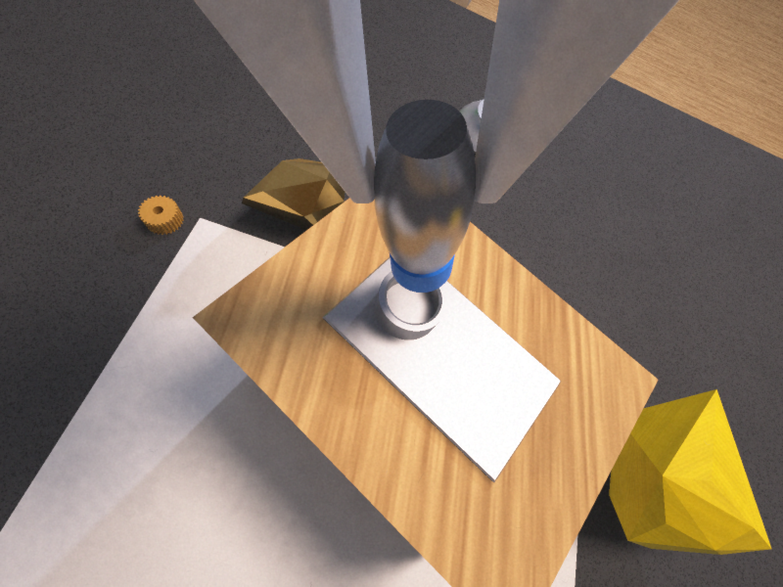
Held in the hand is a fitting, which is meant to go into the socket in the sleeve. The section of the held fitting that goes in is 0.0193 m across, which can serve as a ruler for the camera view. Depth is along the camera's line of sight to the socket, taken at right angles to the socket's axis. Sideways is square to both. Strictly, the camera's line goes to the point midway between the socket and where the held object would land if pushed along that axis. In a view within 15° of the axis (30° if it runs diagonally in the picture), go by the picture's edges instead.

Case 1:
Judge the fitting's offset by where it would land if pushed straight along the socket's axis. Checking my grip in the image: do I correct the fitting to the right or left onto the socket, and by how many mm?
Right, 2.9 mm
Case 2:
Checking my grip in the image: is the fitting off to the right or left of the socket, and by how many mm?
Left, 2.9 mm
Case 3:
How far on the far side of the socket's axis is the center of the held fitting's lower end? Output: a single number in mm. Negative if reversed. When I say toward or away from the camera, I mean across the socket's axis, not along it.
+0.6
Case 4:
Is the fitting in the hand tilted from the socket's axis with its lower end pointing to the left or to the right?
Right
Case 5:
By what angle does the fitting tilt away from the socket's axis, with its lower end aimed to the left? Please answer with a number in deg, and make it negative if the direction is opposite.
-12
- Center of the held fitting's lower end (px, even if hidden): (421, 266)
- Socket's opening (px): (413, 297)
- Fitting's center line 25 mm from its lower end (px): (422, 221)
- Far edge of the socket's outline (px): (425, 276)
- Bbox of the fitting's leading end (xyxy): [392, 241, 450, 292]
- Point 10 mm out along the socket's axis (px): (420, 286)
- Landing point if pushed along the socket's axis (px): (407, 291)
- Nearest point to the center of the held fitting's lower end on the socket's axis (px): (428, 272)
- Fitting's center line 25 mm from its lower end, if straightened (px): (444, 222)
